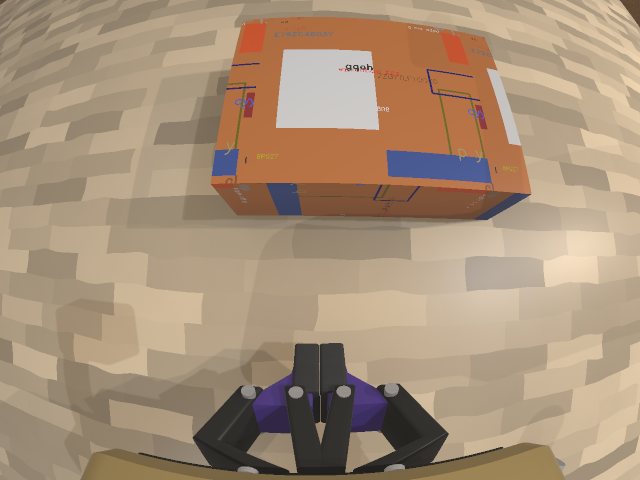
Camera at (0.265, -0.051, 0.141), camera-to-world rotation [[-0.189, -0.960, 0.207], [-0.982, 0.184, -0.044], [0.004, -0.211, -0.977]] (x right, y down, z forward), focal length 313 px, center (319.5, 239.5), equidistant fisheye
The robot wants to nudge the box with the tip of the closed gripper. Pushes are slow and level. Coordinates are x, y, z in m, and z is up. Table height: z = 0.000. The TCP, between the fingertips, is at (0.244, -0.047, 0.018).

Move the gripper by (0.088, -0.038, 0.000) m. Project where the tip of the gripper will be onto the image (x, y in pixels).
(366, 142)

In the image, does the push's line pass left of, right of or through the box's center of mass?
Through it

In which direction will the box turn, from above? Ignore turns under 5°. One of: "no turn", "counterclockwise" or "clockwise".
no turn

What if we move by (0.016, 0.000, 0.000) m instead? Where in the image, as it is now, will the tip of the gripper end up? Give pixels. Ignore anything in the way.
(311, 322)

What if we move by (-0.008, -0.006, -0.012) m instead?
(336, 371)

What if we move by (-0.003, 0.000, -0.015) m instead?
(320, 362)

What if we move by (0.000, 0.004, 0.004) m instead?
(308, 365)

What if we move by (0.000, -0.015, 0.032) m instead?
(370, 370)

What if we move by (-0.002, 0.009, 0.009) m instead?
(296, 376)

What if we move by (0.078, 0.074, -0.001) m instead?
(134, 211)
